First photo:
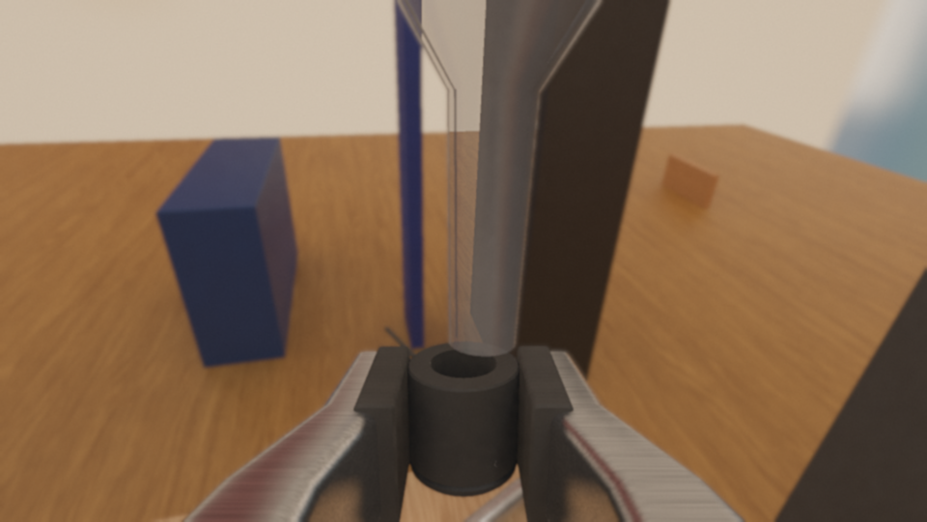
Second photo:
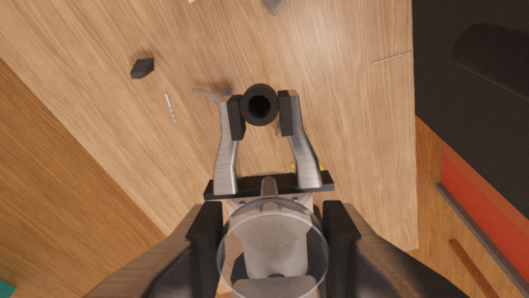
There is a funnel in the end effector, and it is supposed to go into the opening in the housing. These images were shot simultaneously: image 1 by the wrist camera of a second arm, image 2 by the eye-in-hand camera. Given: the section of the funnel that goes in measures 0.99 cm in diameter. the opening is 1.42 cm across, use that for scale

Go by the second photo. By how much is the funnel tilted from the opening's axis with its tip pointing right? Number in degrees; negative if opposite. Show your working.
Tip at [268, 182]
50 mm back along its center line: [272, 239]
If it were straight, that would be at [267, 239]
The difference has a component of 4.2 px right
At about 2.59 px/mm, that's 4.2 / 2.59 = 1.6 mm
Its rear end leans asin(1.6 / 50) = 2° that way, so its tip points left
Answer: -2

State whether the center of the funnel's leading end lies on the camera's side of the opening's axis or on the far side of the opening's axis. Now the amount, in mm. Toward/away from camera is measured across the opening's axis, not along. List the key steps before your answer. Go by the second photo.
The second photo: tip at [268, 182], opening at [259, 107]
The first photo: tip at [482, 342], opening at [463, 362]
Let g be the gap along the axis, d the offset away from the second photo's camera, and s the offset to the right in the second photo
s ≈ 9.1 mm
In the second photo it looks 39.5 mm out along the axis: 0.18 g + 0.97 d - 0.16 s = 39.5
In the first photo it looks 2.4 mm out along the axis: 0.91 g - 0.42 d - 0.07 s = 2.4
Solving: g = 21.0 mm, d = 38.3 mm
Answer: Far side, 38.3 mm

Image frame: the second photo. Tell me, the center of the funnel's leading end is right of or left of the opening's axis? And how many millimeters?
Right, 9.1 mm
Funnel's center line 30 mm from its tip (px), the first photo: [493, 75]
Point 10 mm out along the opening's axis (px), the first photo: [463, 317]
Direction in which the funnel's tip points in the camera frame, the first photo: [-0.03, 0.97, 0.22]
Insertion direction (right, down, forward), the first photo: [0.00, 0.98, 0.22]
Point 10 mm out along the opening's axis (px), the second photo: [258, 110]
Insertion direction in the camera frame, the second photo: [0.02, -0.32, 0.95]
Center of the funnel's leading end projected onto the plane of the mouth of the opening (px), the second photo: [268, 168]
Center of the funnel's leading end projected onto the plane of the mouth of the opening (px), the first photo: [480, 494]
